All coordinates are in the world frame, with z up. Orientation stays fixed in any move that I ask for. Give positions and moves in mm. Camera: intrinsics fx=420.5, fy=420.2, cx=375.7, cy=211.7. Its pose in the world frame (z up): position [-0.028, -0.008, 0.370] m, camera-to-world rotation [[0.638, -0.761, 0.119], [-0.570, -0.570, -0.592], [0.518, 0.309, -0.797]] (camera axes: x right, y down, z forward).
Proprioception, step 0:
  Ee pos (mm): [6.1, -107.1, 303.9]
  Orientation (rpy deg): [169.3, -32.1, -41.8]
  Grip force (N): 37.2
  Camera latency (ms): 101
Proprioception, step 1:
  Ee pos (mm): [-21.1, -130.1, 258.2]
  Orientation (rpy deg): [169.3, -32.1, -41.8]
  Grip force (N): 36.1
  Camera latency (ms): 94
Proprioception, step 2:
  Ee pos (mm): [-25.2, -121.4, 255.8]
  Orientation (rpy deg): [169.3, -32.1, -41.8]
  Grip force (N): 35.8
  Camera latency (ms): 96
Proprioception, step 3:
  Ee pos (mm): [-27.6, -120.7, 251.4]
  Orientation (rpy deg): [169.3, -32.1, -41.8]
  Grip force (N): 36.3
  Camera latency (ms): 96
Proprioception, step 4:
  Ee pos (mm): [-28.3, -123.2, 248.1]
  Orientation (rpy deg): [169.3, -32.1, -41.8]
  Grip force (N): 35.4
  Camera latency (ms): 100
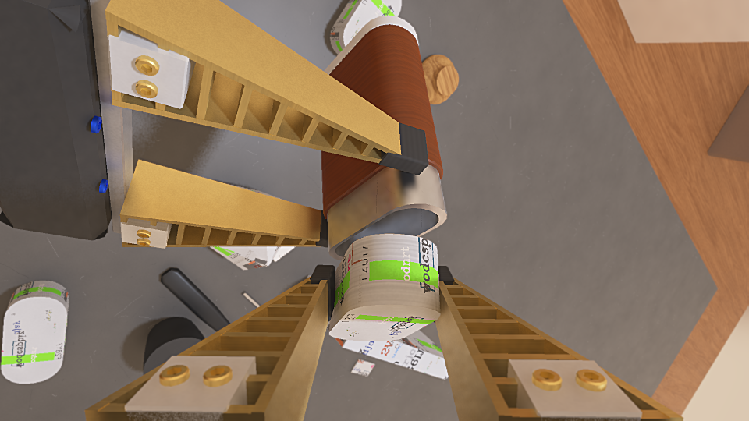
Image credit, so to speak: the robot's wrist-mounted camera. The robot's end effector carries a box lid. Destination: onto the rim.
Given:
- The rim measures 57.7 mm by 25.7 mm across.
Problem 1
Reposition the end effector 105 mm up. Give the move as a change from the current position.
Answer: [0.0, 0.0, 105.0]
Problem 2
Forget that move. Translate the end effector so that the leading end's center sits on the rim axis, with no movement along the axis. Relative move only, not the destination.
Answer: [2.2, -1.1, 1.7]
